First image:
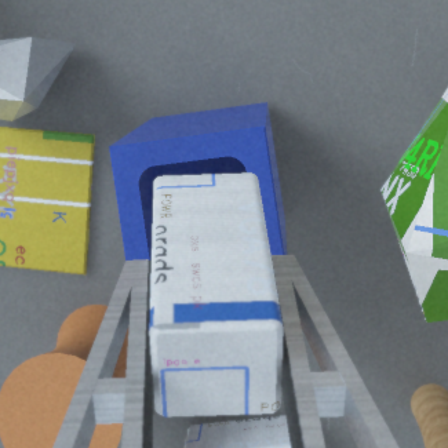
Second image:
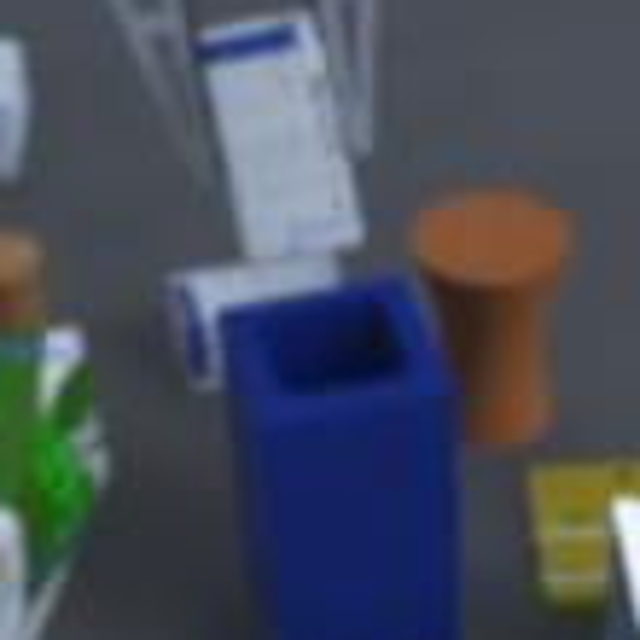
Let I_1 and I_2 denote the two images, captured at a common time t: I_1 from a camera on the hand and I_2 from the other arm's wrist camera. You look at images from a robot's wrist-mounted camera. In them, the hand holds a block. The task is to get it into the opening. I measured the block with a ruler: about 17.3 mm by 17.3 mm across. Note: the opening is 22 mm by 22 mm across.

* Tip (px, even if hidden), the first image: (206, 213)
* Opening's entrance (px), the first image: (197, 215)
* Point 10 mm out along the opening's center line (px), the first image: (192, 227)
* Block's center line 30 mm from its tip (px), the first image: (216, 353)
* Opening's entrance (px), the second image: (332, 345)
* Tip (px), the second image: (303, 248)
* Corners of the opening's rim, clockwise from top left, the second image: (250, 318), (380, 294), (417, 373), (281, 399)
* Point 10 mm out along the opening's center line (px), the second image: (329, 294)
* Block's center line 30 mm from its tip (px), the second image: (259, 47)
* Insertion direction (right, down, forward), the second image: [0.00, 0.73, 0.69]
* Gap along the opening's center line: 23 mm
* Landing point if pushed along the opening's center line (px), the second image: (312, 369)
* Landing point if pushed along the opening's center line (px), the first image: (216, 187)
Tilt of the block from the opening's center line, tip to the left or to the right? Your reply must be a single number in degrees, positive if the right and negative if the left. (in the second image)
8
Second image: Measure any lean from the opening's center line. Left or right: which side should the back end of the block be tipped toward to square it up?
Right
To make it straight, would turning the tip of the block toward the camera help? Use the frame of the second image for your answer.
No
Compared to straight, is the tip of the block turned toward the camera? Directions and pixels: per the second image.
Yes
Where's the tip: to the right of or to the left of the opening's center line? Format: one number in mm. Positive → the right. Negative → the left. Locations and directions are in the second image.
-3
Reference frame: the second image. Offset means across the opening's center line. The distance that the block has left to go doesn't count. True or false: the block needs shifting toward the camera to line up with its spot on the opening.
False
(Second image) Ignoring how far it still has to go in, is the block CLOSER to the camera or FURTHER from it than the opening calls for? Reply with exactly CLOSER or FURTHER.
CLOSER
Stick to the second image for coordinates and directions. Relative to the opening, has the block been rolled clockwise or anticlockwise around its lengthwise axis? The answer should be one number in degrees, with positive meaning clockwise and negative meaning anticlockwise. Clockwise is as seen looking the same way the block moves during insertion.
8
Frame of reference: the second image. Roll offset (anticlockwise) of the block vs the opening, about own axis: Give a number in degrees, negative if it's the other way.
-8
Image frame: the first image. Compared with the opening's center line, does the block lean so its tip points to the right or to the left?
Left
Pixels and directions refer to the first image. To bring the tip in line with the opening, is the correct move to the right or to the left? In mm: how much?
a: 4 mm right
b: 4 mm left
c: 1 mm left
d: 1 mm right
b
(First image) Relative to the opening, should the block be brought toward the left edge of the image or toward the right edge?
It should be brought toward the left edge.
